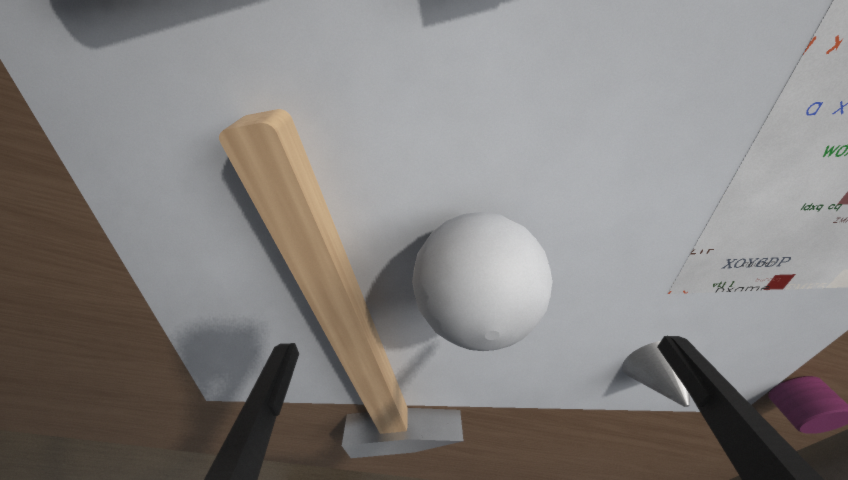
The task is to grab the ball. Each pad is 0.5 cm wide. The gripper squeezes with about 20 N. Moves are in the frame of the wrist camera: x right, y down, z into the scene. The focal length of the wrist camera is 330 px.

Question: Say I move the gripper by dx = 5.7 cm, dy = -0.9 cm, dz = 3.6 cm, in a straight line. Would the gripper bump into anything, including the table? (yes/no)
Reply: yes

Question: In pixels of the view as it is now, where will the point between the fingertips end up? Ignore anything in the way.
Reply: (607, 292)

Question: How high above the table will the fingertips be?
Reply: 4.7 cm
